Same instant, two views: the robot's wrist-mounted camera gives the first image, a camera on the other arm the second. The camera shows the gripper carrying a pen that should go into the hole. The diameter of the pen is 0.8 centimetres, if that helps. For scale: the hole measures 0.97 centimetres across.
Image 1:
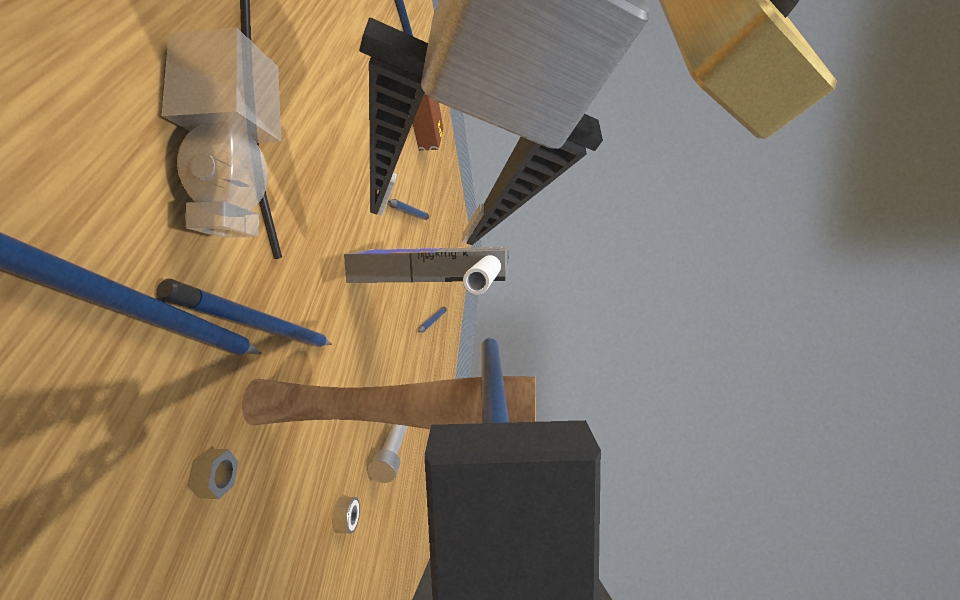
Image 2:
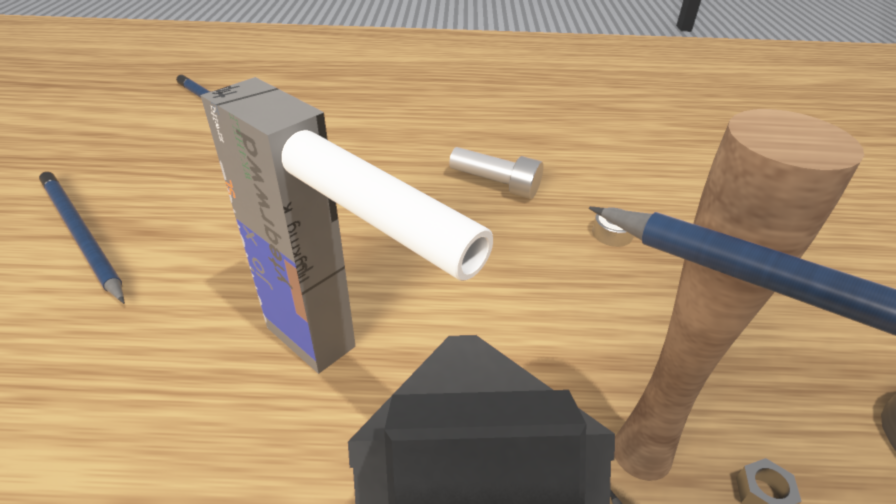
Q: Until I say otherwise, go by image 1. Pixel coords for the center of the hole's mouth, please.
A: (476, 281)
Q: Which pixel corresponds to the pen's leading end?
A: (489, 337)
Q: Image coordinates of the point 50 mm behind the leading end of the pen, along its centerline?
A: (491, 370)
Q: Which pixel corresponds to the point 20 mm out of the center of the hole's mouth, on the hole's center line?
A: (470, 287)
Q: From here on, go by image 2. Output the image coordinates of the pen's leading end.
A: (589, 207)
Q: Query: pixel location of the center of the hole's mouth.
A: (475, 255)
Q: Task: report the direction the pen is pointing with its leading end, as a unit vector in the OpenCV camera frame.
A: [-0.74, -0.35, 0.57]
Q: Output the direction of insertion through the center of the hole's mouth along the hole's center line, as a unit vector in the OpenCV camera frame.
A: [-0.74, -0.45, 0.50]
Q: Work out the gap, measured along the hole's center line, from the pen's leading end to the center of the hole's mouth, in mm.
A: 14.1 mm
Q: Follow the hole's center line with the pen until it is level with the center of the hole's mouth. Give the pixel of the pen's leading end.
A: (542, 185)
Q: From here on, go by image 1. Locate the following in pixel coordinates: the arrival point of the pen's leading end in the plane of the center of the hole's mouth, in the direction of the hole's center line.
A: (492, 330)
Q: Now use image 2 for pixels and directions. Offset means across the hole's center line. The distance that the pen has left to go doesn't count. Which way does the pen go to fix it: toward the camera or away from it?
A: Toward the camera, 14.6 mm.
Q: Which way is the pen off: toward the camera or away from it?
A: Away from the camera, 14.6 mm.
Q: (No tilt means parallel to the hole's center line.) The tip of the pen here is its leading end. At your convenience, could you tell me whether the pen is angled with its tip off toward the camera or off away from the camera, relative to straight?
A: Away
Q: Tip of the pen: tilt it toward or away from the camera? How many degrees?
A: Toward, 5°
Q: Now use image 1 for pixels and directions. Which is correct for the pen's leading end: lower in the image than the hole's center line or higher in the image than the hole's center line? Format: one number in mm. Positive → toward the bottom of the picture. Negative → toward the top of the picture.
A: +26.1
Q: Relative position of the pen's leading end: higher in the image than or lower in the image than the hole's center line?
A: lower
